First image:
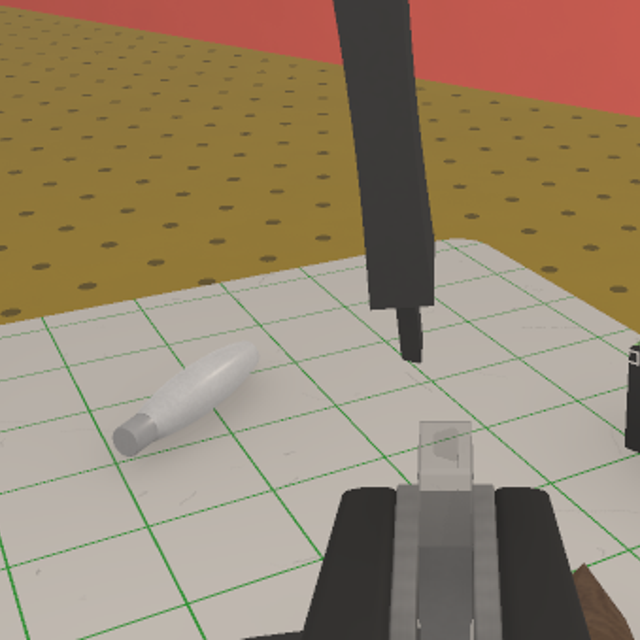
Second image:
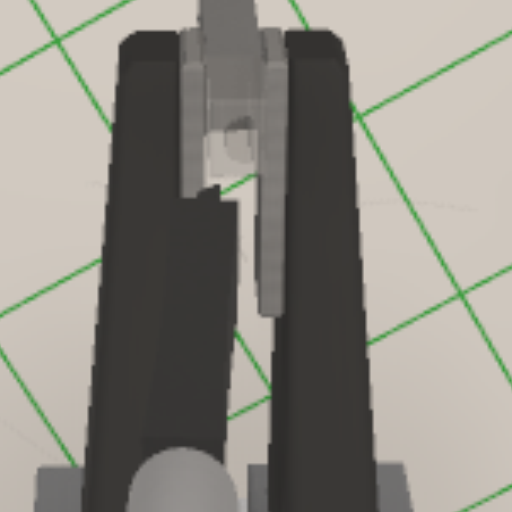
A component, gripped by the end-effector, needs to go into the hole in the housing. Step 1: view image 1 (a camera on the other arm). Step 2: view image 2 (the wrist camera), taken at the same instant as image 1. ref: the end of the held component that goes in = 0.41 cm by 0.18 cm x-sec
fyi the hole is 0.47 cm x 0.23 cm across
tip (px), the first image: (412, 350)
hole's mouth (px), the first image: (445, 443)
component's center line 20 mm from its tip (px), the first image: (389, 143)
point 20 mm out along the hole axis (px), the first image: (445, 254)
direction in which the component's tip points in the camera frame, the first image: [0.08, 0.91, 0.41]
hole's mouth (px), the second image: (238, 140)
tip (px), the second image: (208, 205)
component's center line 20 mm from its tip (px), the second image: (196, 348)
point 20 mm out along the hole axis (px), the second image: (252, 266)
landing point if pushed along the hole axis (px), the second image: (204, 143)
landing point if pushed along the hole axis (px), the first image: (413, 445)

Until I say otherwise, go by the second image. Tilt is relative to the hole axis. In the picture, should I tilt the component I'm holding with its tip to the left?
Yes

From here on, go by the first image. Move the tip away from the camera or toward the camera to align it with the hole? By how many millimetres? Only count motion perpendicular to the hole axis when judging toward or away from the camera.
0 mm
